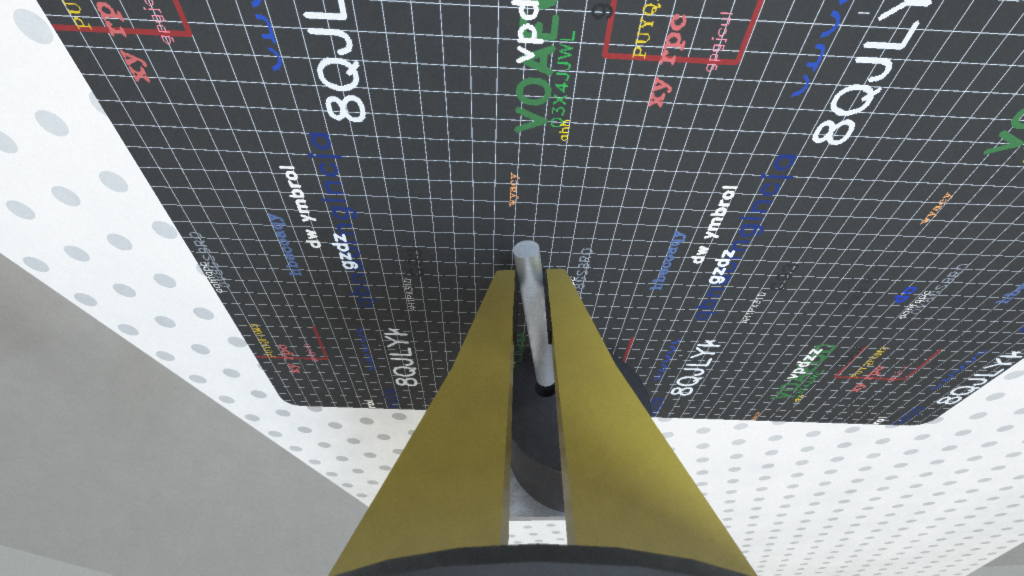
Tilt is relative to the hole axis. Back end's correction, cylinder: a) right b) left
a

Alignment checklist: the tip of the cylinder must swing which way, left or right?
left

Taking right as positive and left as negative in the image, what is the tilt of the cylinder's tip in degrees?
5°
